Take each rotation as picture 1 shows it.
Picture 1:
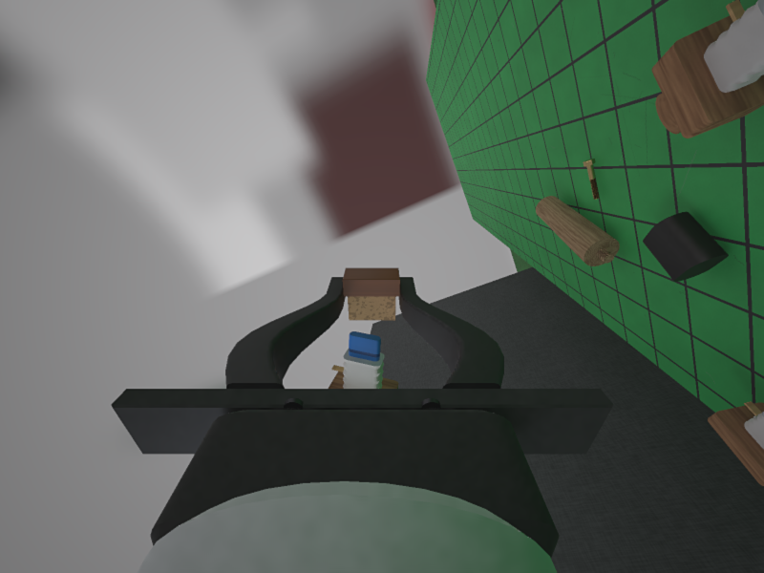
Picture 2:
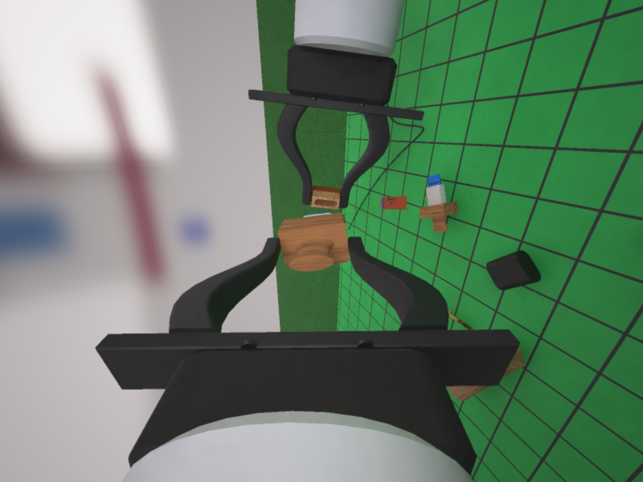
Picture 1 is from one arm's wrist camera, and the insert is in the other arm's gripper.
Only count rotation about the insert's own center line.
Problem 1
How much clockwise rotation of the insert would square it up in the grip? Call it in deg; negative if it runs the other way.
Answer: -8
